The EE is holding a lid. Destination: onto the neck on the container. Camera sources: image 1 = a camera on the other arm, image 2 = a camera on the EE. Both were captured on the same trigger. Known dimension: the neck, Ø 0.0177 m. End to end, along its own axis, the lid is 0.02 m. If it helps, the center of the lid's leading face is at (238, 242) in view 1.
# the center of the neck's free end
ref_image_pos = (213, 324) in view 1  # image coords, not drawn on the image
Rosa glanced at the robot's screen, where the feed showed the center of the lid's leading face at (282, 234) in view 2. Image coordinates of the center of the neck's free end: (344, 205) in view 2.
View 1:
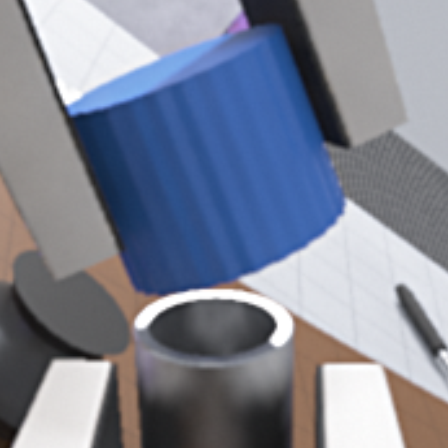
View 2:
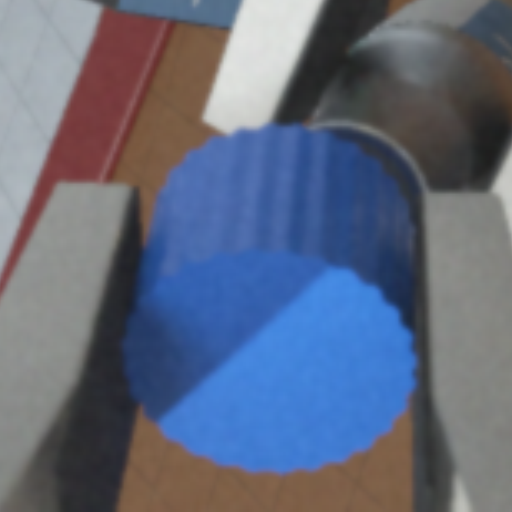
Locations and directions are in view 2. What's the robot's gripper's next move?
Swing the lid's rear end 16.7 deg to the left and 12.7 deg toward the top of the picture, pivoting on its leading end. Move the lid 3.2 mm to the right. Then slide it straight on.
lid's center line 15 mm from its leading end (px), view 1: (187, 115)
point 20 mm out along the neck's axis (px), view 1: (209, 153)
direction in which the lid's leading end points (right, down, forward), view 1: [0.35, 0.93, 0.11]
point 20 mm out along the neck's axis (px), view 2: (272, 278)
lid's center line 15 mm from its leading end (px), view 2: (272, 329)
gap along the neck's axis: 9.4 mm
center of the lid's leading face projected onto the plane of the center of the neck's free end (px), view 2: (315, 203)
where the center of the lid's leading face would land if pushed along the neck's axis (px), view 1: (240, 319)
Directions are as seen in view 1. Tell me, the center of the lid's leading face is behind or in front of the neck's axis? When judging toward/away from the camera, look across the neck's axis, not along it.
behind
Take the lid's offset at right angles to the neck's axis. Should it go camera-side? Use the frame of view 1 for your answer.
Yes.
